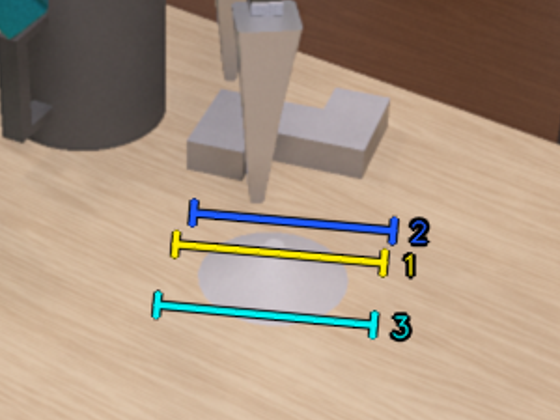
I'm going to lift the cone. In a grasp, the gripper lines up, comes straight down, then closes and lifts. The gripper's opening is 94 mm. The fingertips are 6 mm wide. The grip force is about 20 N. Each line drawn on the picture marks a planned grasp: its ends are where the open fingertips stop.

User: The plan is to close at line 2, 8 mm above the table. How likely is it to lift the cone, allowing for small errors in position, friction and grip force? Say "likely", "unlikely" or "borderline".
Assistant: unlikely
